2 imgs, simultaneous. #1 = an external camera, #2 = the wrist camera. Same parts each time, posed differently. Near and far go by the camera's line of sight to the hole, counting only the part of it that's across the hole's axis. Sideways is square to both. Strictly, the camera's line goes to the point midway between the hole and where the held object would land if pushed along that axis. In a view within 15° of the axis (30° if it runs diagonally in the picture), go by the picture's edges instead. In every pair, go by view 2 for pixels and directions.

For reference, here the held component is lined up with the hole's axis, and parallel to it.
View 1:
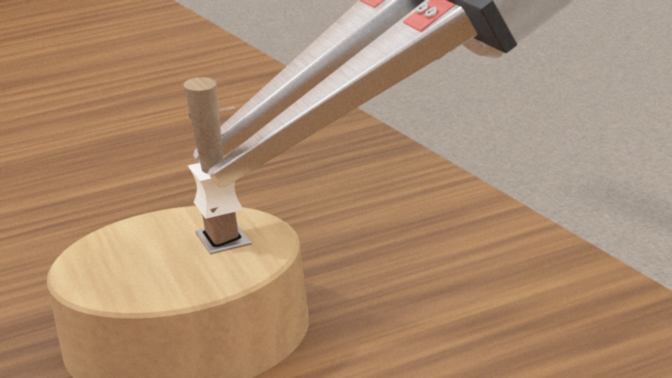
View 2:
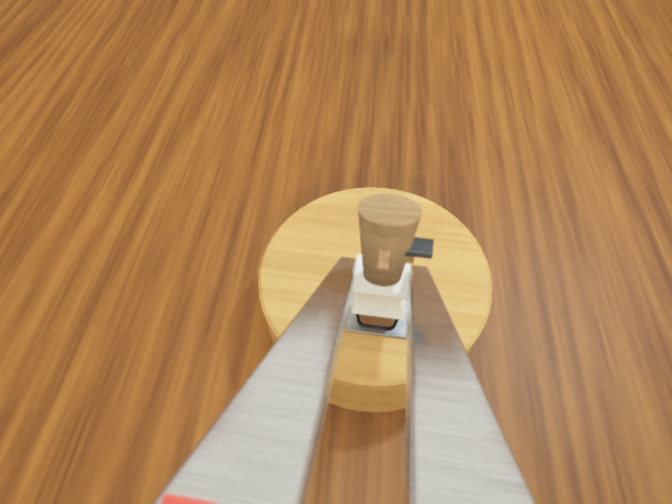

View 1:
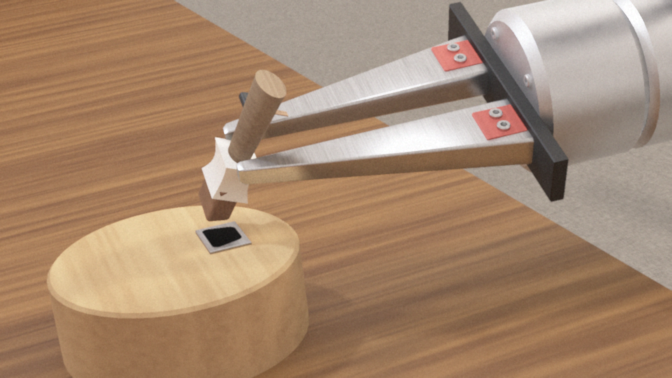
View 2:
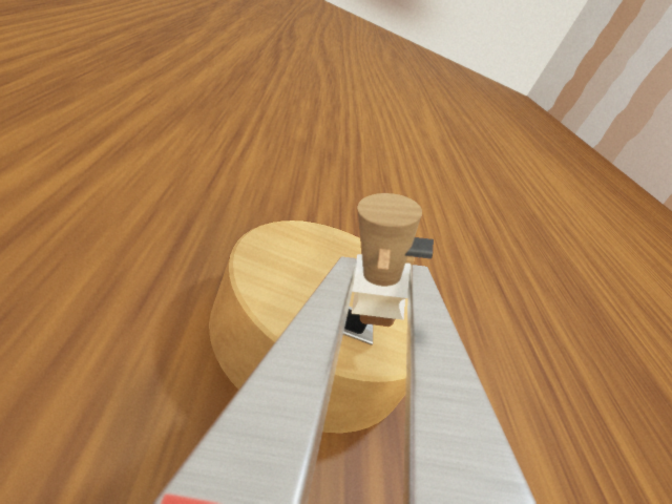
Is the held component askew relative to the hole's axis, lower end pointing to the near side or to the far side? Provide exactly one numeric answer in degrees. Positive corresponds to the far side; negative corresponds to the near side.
29
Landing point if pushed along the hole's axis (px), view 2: (369, 327)
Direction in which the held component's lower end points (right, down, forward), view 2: [0.03, 0.57, 0.82]
